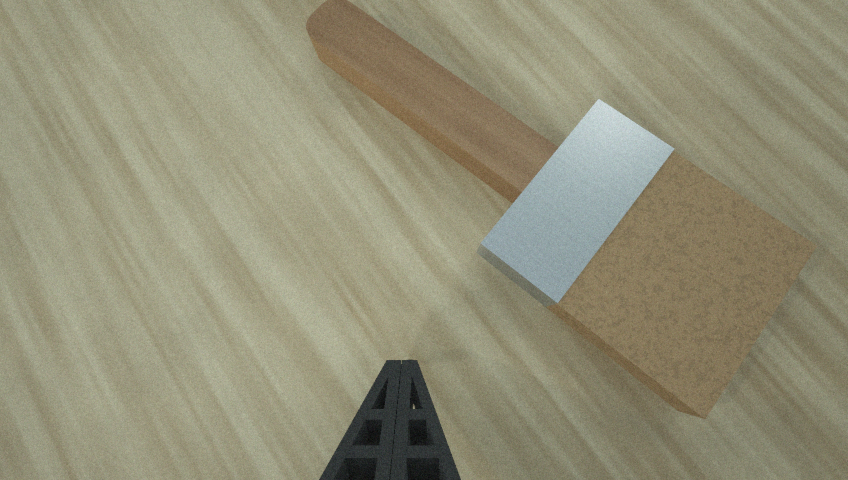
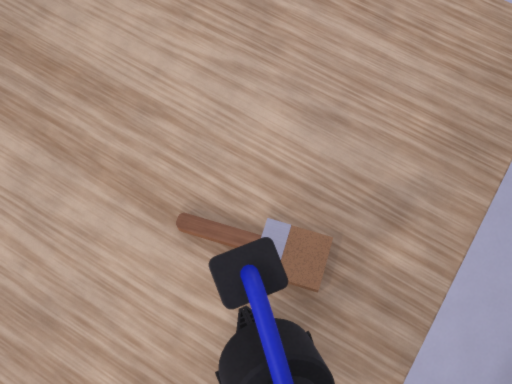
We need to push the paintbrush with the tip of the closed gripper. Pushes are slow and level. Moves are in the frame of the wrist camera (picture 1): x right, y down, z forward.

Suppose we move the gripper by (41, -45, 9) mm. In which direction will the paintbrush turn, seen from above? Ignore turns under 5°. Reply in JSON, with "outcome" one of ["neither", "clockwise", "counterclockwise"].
{"outcome": "neither"}
